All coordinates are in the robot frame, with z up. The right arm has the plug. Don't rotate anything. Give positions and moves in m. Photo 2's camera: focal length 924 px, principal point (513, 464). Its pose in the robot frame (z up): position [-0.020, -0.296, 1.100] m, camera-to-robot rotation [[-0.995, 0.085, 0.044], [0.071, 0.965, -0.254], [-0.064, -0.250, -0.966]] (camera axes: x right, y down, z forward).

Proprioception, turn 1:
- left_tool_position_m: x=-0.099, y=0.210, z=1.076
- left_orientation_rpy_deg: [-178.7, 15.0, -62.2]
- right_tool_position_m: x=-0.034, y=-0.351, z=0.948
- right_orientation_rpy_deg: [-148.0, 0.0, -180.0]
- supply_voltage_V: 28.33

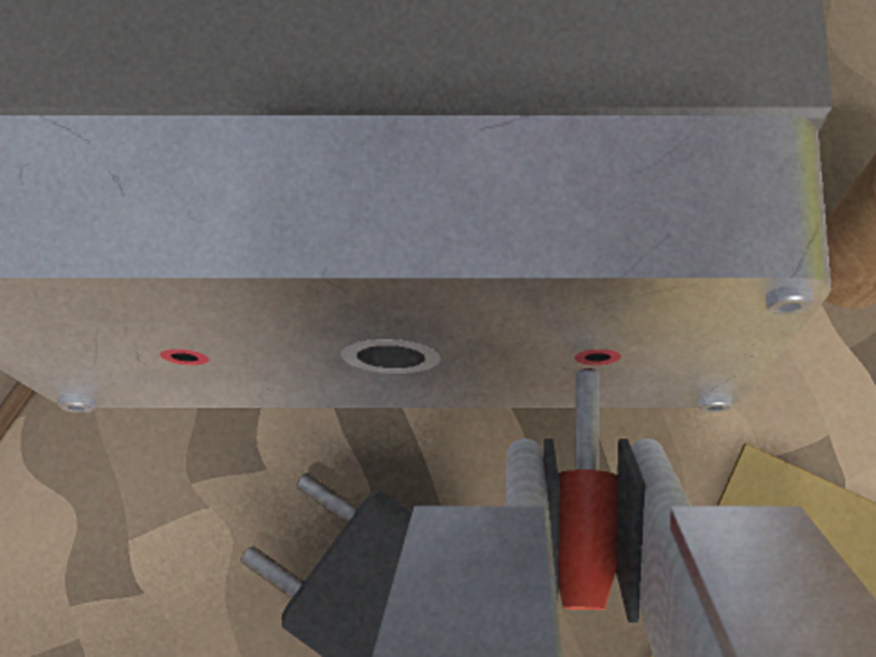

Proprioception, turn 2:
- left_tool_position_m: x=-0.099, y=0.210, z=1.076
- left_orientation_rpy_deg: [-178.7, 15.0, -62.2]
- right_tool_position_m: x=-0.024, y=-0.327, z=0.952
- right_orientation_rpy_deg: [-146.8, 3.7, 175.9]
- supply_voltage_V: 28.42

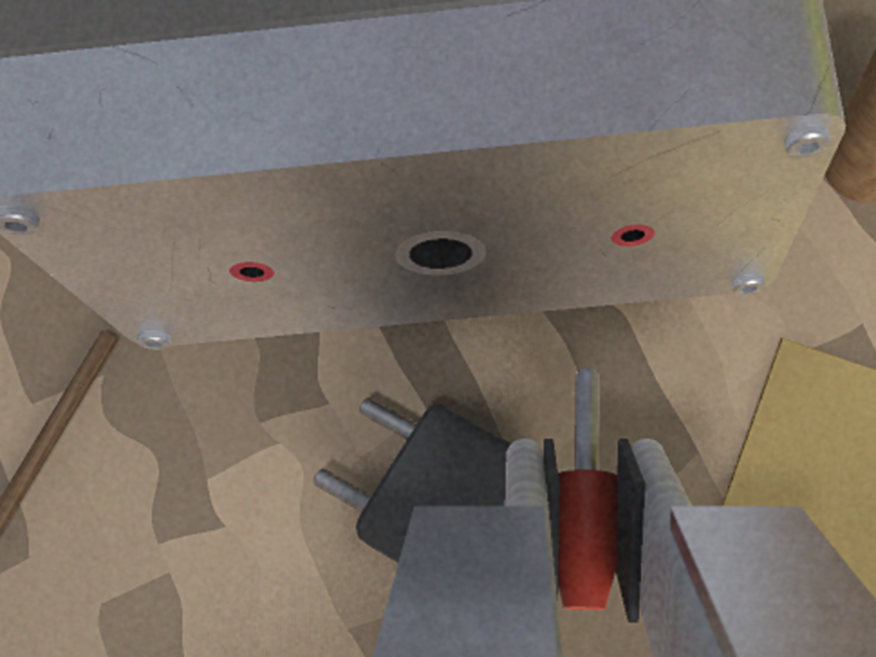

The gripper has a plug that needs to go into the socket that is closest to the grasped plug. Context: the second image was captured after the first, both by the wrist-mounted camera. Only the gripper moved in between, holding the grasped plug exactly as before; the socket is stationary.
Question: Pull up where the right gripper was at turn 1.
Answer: x=-0.034, y=-0.351, z=0.948
